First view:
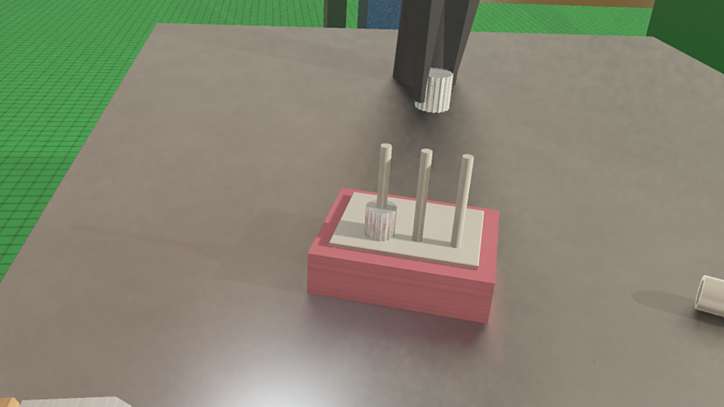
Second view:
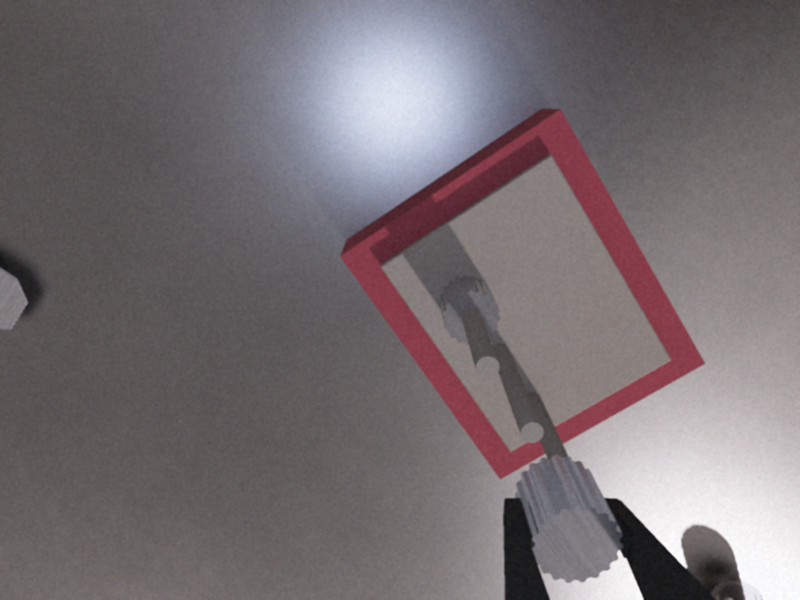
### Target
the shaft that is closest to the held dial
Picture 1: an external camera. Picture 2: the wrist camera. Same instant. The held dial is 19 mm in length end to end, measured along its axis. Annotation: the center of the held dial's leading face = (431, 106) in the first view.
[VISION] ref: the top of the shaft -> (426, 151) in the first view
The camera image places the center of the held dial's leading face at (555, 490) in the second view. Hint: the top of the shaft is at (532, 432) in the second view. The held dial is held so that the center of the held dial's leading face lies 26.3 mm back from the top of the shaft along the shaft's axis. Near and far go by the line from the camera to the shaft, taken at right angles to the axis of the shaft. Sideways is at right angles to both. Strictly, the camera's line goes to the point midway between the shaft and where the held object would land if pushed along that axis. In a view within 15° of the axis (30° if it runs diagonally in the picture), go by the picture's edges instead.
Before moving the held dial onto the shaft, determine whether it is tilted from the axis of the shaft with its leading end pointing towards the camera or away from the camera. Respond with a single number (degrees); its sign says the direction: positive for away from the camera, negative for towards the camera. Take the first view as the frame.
0
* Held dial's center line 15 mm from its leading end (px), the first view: (434, 79)
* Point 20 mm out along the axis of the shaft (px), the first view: (430, 117)
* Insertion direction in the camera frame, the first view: [-0.06, 0.88, 0.47]
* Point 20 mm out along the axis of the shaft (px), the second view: (548, 474)
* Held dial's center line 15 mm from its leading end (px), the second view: (572, 533)
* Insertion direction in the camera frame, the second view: [0.00, -0.30, 0.95]
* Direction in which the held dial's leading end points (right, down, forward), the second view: [0.00, -0.30, 0.95]
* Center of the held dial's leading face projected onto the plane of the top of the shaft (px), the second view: (532, 432)
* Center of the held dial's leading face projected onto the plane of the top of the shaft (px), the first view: (426, 151)
